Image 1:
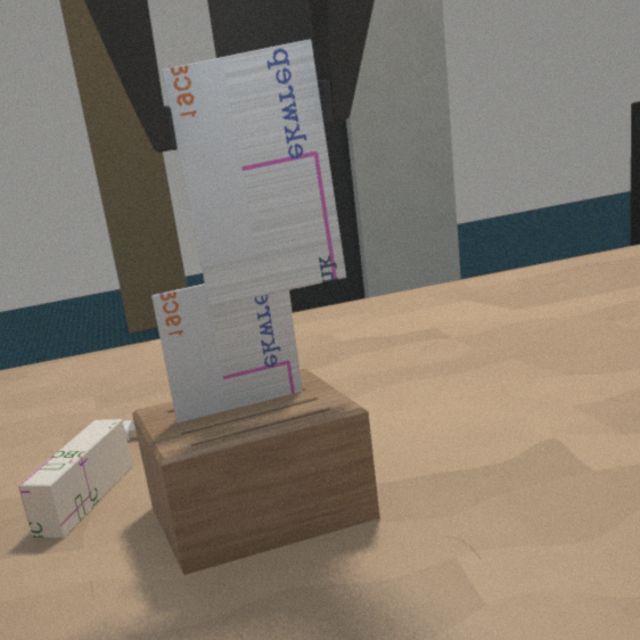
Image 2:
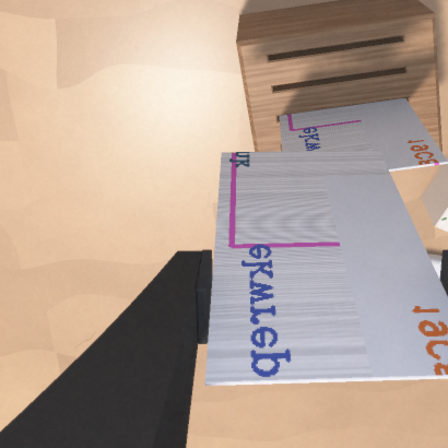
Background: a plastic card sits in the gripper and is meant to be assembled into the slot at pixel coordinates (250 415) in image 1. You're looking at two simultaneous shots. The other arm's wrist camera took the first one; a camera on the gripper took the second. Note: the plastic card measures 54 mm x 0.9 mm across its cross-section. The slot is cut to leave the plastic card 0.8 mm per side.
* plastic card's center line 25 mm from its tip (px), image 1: (266, 227)
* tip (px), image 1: (278, 292)
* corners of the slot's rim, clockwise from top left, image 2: (272, 86), (406, 67), (406, 73), (273, 92)
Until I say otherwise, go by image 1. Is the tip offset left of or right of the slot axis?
right
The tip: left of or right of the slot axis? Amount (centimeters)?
1.8 cm right
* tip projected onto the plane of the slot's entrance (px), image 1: (293, 398)
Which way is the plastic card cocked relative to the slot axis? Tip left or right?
right
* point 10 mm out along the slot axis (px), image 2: (343, 88)
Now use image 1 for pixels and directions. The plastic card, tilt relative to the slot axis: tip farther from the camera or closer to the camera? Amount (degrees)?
1.8 deg closer
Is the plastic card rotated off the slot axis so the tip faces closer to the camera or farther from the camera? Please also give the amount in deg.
1.8 deg closer
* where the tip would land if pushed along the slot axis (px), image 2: (292, 101)
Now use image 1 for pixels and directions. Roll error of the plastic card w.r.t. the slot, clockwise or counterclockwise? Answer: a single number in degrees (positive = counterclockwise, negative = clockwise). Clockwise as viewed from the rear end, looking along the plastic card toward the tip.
-8.5
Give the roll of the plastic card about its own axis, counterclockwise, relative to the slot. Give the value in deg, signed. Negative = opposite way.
-8.5
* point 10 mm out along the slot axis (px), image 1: (246, 391)
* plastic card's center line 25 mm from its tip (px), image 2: (309, 194)
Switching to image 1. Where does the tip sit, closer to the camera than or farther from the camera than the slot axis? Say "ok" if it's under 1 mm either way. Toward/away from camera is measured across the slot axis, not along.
farther
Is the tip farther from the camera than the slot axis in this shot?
yes
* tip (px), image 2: (300, 151)
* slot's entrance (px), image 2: (339, 79)
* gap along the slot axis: 4.4 cm
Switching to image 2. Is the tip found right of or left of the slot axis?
left
